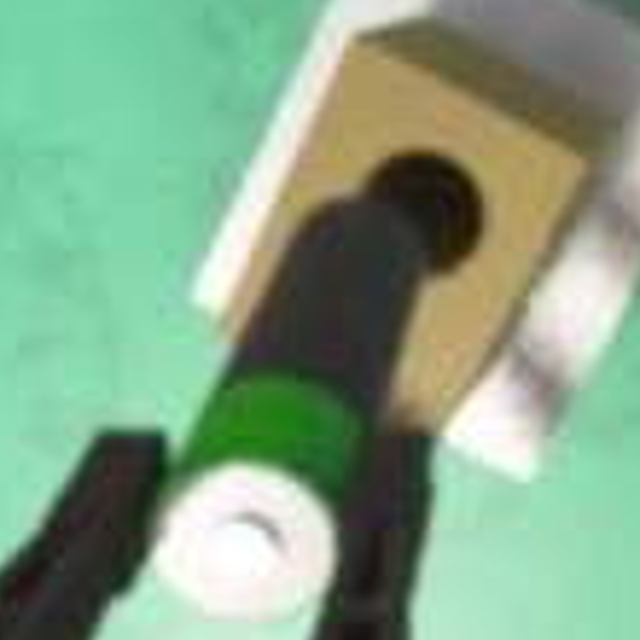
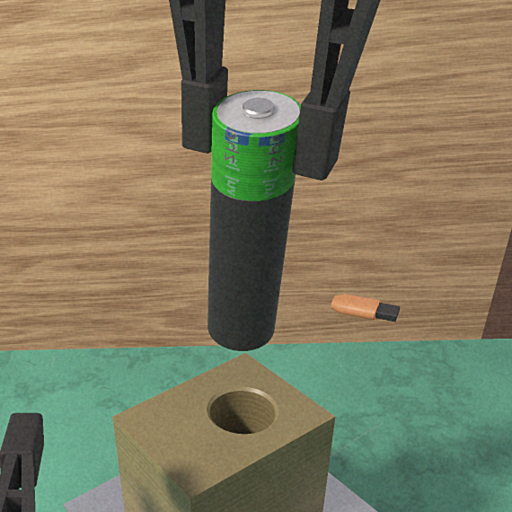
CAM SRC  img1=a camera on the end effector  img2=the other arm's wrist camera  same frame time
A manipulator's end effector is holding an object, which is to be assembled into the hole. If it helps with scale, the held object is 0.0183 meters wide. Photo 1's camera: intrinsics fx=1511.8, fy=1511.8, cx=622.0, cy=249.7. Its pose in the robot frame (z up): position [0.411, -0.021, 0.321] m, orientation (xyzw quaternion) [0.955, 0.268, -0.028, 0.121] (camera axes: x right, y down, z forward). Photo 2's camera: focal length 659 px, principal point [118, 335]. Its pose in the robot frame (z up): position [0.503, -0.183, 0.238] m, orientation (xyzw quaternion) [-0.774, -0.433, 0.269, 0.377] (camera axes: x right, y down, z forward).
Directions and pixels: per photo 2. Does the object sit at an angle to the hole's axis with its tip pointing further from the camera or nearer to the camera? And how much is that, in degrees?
12.7° further

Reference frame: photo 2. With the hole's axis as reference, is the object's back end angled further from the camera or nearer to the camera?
nearer

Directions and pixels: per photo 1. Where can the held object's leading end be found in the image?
[357, 259]

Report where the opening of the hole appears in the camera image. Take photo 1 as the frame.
[421, 213]

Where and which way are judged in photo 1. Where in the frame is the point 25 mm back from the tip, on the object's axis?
[322, 346]

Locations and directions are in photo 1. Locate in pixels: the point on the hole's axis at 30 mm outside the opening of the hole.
[364, 257]

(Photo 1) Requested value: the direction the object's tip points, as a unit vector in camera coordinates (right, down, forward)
[0.00, -0.40, 0.92]

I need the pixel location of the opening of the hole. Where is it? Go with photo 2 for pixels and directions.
[242, 409]

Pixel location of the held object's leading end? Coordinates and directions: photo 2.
[240, 327]

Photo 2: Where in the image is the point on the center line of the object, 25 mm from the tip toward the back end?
[246, 258]

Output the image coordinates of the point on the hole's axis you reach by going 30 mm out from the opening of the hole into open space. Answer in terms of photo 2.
[244, 327]

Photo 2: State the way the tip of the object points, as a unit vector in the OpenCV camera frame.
[0.08, 0.67, 0.74]

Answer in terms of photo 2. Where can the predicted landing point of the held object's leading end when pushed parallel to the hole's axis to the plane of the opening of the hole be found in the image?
[239, 409]

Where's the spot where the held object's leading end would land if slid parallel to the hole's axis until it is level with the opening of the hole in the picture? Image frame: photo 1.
[415, 215]
